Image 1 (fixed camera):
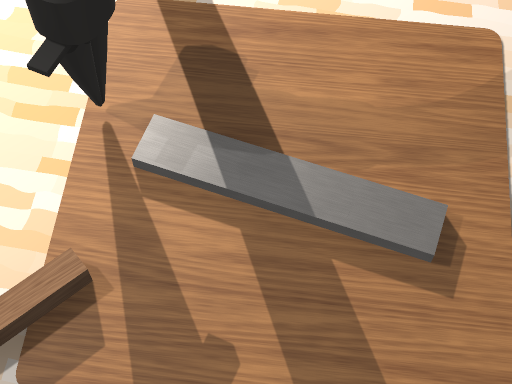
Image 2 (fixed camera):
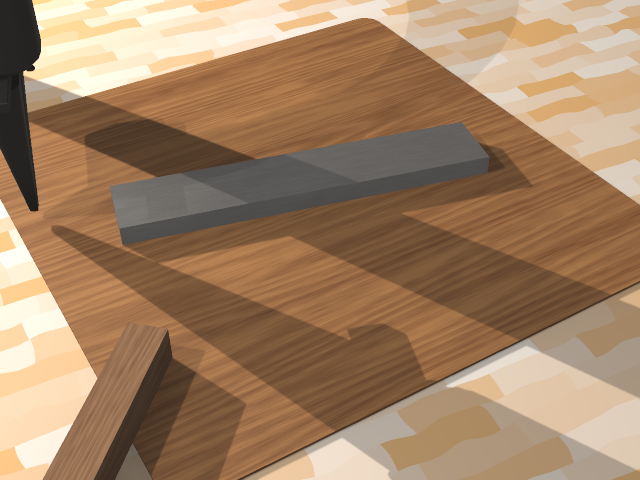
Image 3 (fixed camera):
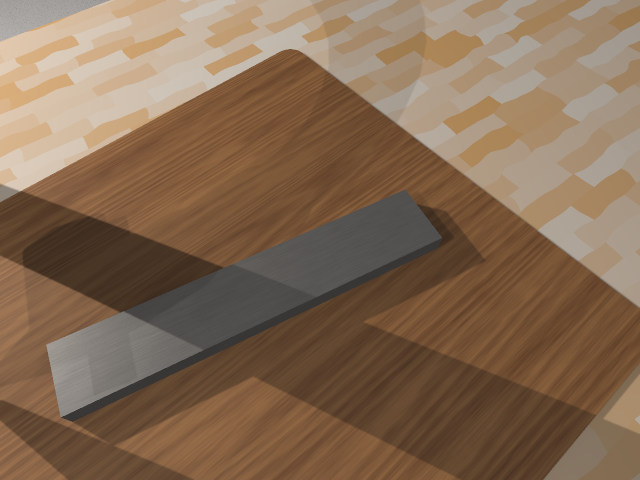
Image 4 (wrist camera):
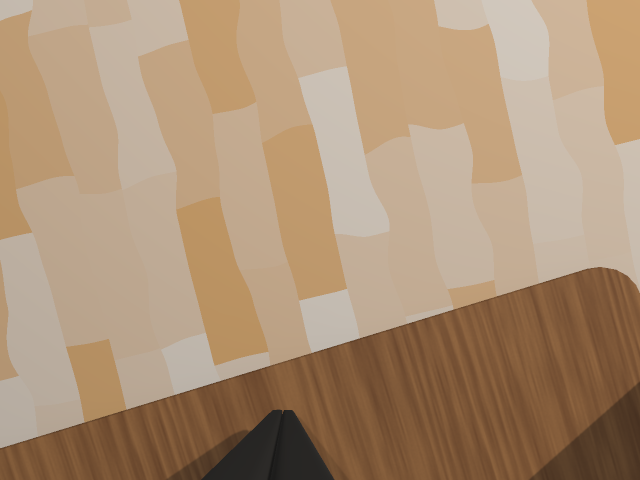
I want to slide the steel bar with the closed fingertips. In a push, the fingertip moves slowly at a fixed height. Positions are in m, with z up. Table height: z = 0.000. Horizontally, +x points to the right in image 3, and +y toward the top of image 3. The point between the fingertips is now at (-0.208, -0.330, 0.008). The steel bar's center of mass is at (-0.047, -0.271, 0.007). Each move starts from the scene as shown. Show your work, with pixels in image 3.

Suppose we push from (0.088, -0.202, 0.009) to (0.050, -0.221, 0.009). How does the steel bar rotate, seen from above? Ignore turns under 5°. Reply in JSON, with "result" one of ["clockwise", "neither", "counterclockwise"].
Center of mass: (257, 292)
Path: (457, 200) to (405, 223)
The line of the push goes through the center of mass.
That leaves almost no lever to turn it.
Answer: {"result": "neither"}

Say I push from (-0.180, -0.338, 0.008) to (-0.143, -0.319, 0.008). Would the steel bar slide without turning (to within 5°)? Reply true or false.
Center of mass: (257, 292)
Path: (9, 403) to (84, 370)
The line of the push goes through the center of mass.
That leaves almost no lever to turn it.
Answer: true
